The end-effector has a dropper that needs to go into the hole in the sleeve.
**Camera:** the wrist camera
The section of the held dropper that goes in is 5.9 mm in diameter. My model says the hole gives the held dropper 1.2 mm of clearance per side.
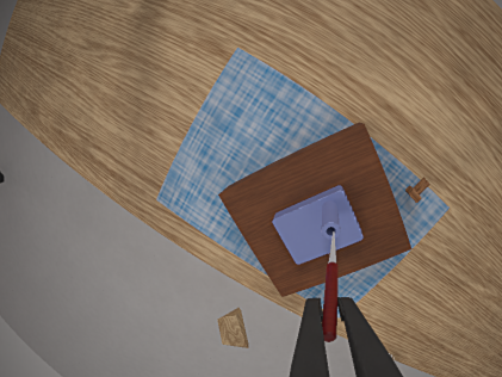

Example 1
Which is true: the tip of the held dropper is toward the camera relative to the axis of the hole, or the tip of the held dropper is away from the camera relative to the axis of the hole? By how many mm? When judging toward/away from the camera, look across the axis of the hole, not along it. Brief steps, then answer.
Tip at [333, 232], hole at [331, 231]
Gap along the axis ≈ 0.2 mm
Pushed straight in, it lands at [333, 232]
Its miss has a component of 0.9 px away from the camera
Scale that way ≈ 1.05 px/mm
Offset = 0.9 / 1.05 = 0.9 mm
=> away, 0.9 mm
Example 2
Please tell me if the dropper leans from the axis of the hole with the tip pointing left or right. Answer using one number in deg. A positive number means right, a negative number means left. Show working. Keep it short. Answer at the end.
Tip at [333, 232]
50 mm back along its center line: [332, 264]
If it were straight, that would be at [335, 263]
The difference has a component of 3.2 px left
At about 1.44 px/mm, that's 3.2 / 1.44 = 2.2 mm
Its back end leans asin(2.2 / 50) = 3° that way, so its tip points right
=> +3
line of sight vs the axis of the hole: 26°
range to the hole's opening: 23.3 cm
